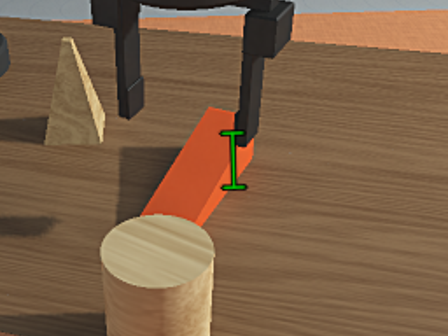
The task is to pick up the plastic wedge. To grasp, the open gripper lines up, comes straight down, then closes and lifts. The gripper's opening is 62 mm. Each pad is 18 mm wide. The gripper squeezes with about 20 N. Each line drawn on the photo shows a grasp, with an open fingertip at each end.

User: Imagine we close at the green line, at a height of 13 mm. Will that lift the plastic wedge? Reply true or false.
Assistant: false
